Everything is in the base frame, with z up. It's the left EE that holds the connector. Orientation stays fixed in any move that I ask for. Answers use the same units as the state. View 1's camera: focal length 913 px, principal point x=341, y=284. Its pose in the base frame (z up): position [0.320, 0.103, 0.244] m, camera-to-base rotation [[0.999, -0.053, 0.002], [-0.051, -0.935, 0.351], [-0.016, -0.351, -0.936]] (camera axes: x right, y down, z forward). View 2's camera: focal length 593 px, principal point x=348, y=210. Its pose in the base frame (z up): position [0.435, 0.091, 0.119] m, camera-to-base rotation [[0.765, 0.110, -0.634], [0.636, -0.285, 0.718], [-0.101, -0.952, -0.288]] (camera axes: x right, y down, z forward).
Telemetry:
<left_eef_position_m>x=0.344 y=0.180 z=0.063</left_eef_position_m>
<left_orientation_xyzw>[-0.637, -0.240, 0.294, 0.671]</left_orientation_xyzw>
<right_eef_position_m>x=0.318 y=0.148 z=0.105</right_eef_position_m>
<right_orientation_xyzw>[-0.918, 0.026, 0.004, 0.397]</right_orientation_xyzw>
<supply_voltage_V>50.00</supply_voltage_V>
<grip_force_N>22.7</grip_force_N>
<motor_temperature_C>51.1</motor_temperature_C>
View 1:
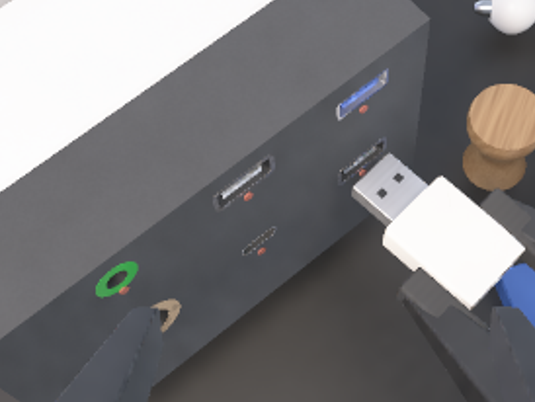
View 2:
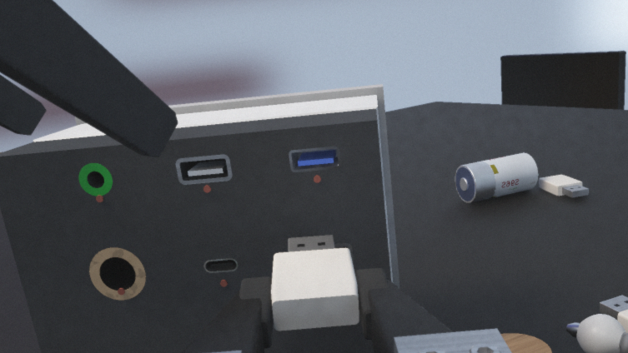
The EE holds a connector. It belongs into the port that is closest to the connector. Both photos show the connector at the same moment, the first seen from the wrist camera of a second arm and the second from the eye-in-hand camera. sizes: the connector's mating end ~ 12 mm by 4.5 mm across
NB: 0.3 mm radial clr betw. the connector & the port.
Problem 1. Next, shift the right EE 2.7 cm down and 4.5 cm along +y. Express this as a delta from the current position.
x=0.000 y=0.045 z=-0.027
